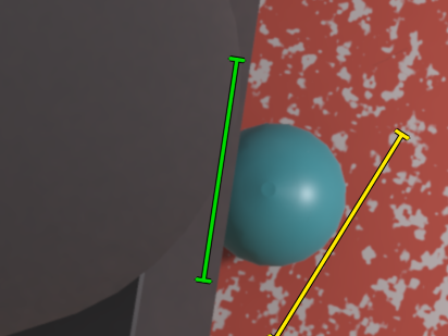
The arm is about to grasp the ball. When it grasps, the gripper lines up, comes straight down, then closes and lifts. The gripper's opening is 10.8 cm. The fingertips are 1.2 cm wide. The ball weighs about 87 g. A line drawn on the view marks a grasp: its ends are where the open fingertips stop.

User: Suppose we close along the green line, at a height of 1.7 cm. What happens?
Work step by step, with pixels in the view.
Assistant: Open fingertips: [203, 280] and [237, 59]
Way in: clear.
The fingers overlap it by 3.8 cm from their tips.
They only catch its edge, so the first finger pushes it aside.
Answer: A finger catches its edge, and pushes it aside.
